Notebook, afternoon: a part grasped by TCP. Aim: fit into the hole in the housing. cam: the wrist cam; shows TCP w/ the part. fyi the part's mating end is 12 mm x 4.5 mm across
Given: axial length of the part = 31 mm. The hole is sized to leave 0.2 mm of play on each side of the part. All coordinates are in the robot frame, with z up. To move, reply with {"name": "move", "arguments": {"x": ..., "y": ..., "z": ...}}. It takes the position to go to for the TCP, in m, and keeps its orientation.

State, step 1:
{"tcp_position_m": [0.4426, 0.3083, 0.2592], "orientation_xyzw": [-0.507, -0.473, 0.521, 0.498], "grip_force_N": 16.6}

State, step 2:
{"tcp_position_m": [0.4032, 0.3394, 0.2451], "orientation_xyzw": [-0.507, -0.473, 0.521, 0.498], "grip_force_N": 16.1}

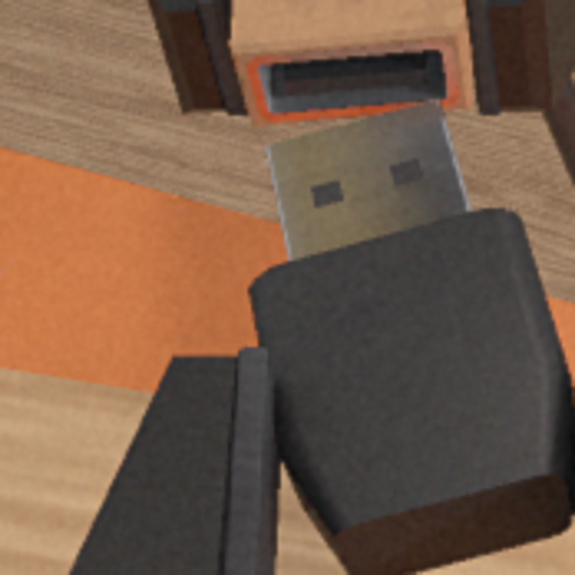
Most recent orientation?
[-0.507, -0.473, 0.521, 0.498]
